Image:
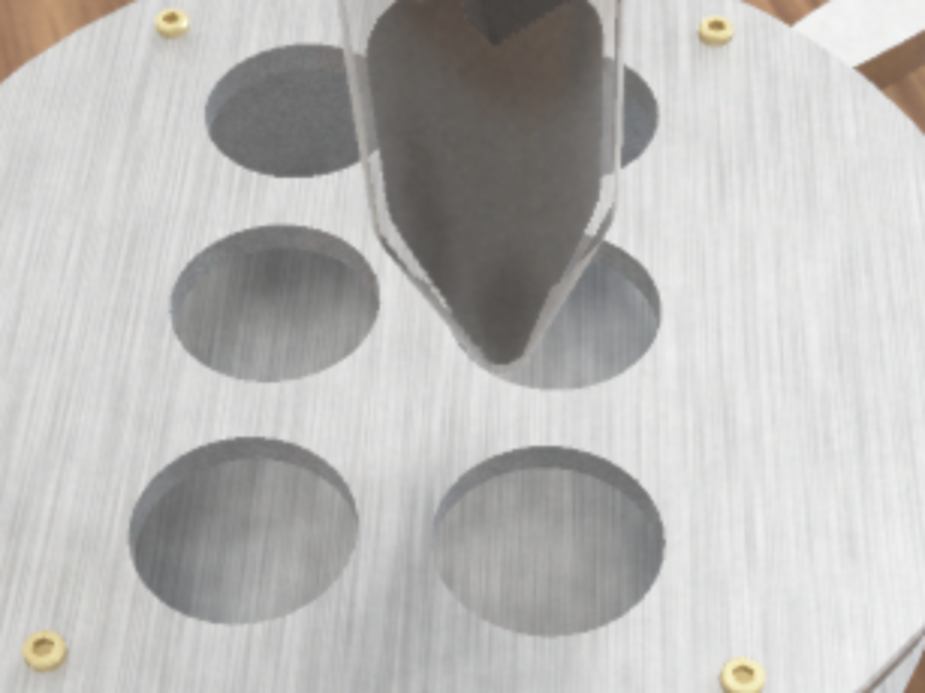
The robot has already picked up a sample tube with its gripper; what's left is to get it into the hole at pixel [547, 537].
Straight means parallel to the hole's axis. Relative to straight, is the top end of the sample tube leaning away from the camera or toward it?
It leans 2 degrees toward the camera.

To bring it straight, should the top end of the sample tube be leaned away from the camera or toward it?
Lean it 2 degrees away from the camera.

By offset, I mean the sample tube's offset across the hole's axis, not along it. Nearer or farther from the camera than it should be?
farther

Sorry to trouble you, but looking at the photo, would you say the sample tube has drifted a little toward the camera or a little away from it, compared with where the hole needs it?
away

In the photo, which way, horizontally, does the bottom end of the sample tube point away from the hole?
Right

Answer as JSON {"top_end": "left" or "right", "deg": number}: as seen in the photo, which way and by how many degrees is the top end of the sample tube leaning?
{"top_end": "left", "deg": 4}

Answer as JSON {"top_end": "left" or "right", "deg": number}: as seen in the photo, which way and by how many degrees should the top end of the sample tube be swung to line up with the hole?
{"top_end": "right", "deg": 4}

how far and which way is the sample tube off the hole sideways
5.6 mm left

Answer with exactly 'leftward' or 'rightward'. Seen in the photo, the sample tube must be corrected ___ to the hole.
rightward
